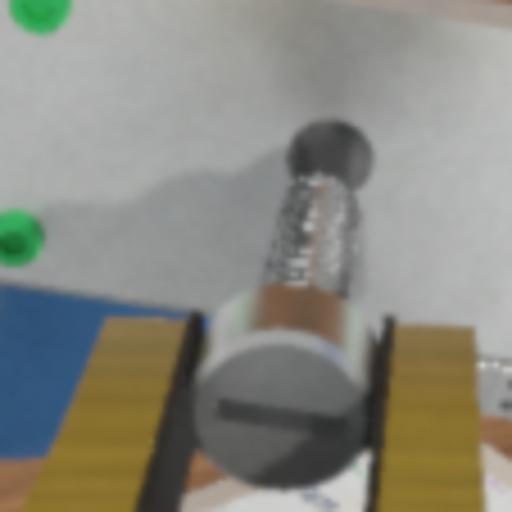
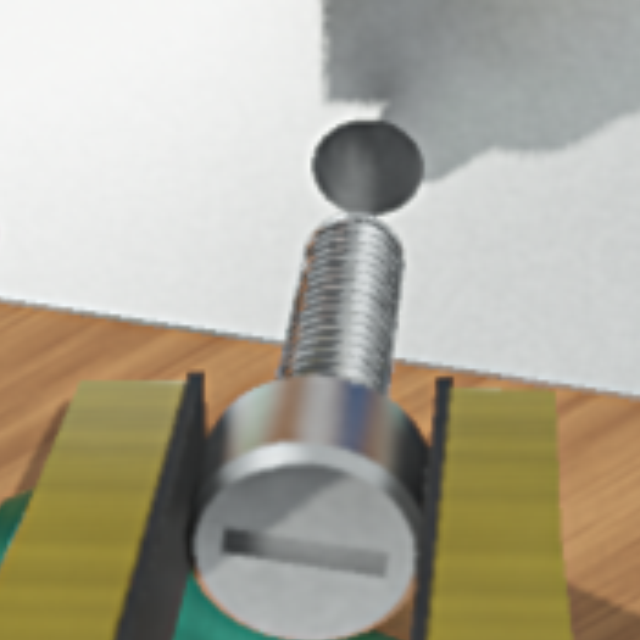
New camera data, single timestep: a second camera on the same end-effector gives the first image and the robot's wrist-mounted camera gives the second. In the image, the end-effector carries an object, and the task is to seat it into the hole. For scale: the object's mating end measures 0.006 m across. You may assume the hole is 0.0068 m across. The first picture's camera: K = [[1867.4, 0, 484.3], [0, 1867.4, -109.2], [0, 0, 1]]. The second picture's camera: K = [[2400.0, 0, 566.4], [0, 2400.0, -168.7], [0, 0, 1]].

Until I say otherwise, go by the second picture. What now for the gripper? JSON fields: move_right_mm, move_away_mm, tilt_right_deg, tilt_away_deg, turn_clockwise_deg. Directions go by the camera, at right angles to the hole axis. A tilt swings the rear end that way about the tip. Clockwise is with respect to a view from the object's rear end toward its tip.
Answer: {"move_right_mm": -0.1, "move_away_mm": -0.4, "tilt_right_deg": 0, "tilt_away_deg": 0, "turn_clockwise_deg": 0}
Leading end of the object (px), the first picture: (319, 209)
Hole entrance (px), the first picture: (330, 159)
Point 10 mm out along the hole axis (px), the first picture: (318, 221)
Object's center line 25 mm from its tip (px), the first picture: (281, 411)
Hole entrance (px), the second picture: (367, 168)
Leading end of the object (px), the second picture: (354, 255)
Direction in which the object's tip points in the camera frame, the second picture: [0.01, -0.38, 0.93]
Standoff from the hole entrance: 9.0 mm
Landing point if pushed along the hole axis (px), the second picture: (367, 173)
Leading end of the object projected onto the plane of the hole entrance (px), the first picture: (330, 154)

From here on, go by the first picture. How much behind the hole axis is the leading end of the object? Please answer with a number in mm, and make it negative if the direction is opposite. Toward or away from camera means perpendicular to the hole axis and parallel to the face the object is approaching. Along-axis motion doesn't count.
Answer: -0.4
